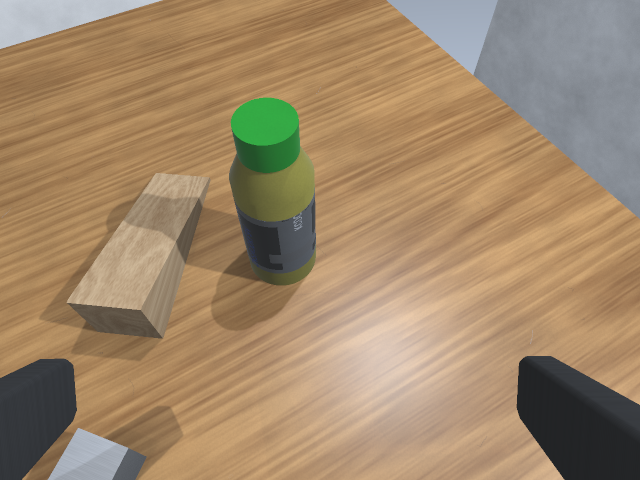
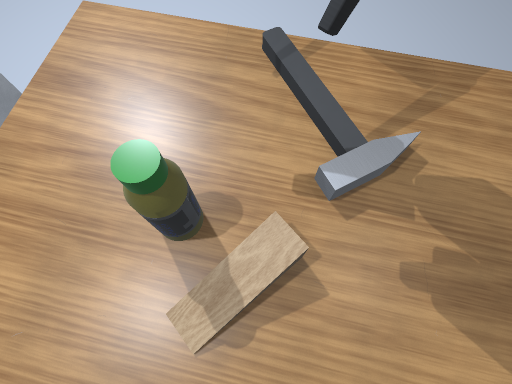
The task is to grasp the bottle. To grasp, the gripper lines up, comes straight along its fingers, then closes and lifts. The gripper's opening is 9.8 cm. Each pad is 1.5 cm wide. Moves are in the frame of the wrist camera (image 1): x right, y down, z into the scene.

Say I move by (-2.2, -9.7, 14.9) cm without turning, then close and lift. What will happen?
It's held firmly, and lifts cleanly.
